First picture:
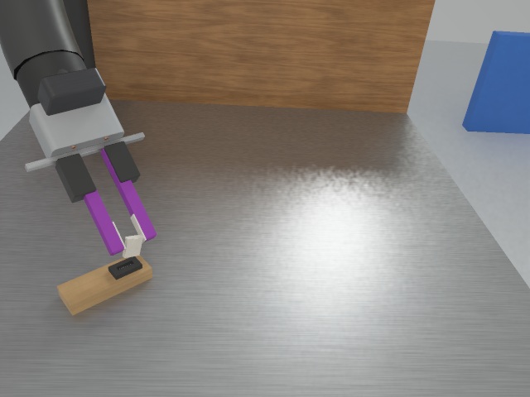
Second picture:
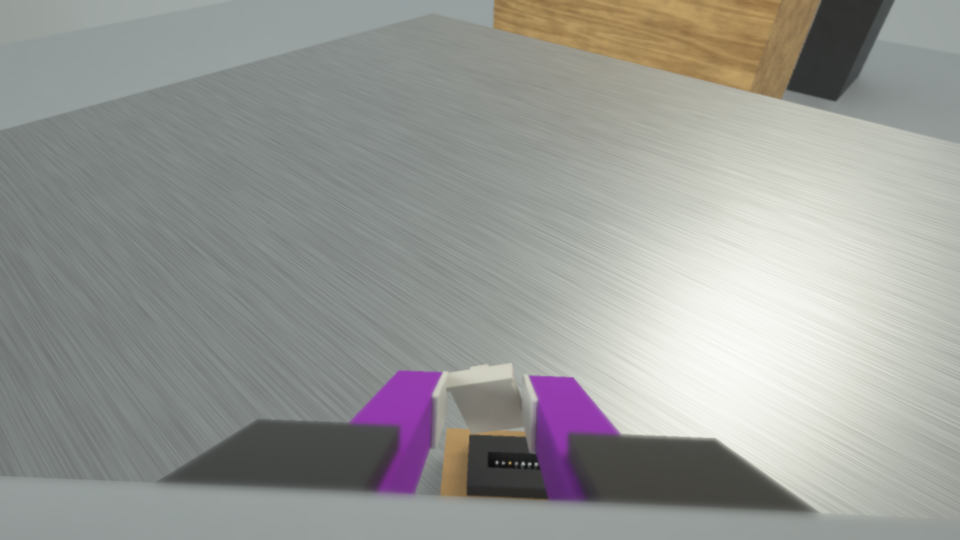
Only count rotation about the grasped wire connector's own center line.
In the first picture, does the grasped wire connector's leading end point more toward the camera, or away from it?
away

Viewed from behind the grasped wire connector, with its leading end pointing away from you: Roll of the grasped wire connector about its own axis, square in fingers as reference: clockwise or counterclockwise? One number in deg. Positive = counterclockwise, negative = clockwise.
0
